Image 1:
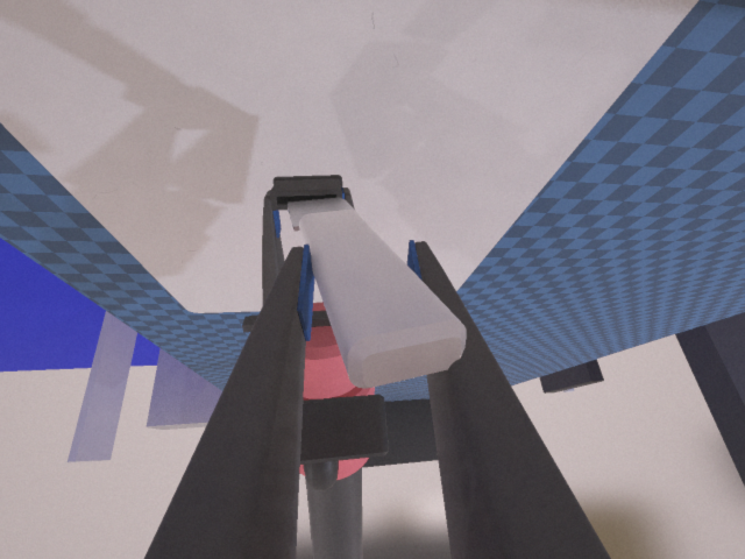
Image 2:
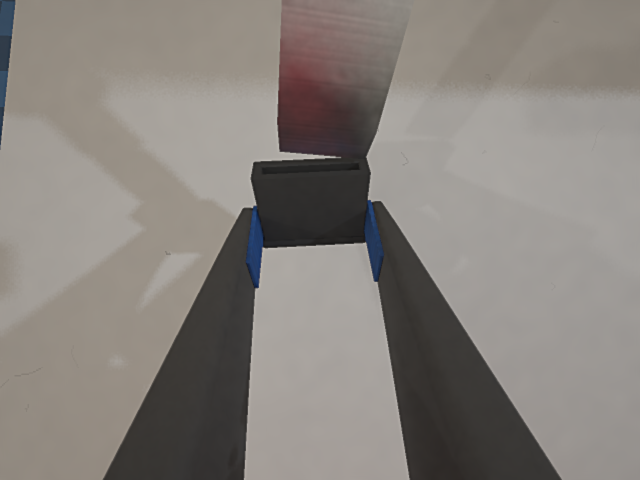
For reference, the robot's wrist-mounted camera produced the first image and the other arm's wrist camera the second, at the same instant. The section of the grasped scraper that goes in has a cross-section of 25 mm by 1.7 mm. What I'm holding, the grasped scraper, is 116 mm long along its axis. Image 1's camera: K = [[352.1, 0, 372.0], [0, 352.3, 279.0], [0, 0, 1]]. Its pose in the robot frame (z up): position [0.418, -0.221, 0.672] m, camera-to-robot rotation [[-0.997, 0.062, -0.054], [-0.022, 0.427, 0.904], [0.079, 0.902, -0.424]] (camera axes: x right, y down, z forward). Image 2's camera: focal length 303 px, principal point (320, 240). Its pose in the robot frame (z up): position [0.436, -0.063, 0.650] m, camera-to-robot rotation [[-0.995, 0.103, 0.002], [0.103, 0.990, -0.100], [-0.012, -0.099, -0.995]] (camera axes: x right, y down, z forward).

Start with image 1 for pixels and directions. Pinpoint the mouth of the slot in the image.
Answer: (306, 199)
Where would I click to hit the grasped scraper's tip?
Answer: (314, 200)
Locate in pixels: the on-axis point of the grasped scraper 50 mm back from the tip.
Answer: (336, 236)
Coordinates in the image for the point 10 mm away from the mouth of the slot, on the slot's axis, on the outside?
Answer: (306, 205)
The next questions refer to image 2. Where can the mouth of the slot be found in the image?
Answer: (310, 167)
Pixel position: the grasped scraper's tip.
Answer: (323, 154)
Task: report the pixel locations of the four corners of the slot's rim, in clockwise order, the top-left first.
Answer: (262, 166), (358, 161), (360, 169), (260, 173)
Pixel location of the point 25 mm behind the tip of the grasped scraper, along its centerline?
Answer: (340, 48)
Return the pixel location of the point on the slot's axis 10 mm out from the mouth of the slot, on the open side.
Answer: (308, 133)
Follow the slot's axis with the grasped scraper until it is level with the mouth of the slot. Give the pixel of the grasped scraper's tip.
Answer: (323, 166)
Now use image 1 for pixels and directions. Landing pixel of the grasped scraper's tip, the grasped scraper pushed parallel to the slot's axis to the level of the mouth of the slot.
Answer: (314, 198)
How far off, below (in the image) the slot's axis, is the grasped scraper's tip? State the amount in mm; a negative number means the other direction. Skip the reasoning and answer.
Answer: -0.3
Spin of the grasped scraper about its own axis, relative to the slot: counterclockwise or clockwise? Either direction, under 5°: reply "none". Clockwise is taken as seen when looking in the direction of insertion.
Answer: none
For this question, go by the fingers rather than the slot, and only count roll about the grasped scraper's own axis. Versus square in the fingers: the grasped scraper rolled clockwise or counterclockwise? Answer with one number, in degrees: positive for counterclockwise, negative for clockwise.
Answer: 0.1
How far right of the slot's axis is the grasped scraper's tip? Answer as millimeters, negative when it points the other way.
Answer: 3.6
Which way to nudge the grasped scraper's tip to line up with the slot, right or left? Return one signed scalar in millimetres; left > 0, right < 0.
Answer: 3.6
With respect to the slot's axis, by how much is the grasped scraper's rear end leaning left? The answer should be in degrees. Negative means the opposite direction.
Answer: -9.2
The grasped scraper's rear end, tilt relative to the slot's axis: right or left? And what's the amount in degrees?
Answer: Right, 9.2°
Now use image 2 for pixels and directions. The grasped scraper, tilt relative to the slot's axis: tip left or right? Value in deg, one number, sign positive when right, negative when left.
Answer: -9.2
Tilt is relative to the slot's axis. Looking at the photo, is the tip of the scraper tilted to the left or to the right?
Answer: To the left.
